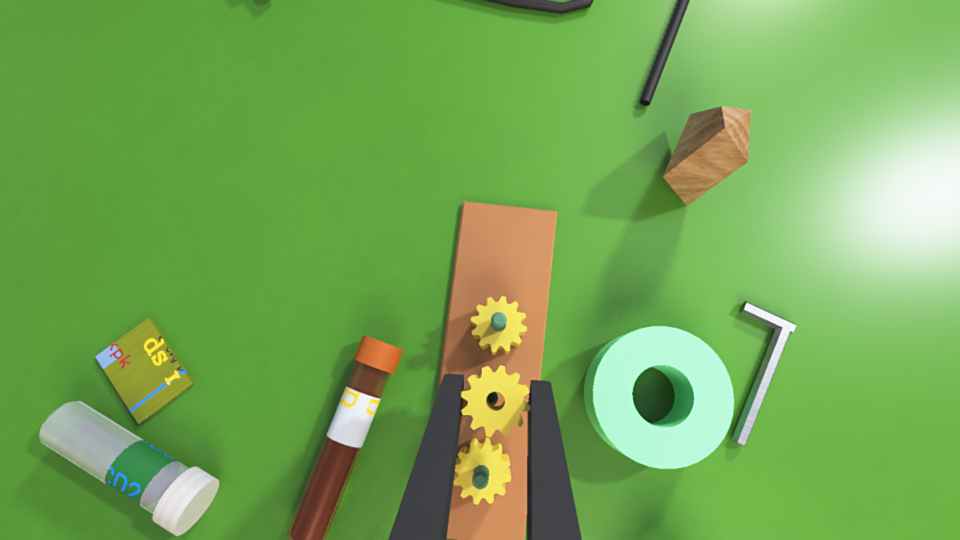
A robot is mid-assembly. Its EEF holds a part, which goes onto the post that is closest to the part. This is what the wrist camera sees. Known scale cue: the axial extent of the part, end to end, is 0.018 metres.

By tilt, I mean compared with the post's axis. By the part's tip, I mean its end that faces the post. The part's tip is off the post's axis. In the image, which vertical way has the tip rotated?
Up

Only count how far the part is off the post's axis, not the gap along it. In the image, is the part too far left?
No

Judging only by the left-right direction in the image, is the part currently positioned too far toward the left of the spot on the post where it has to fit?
No
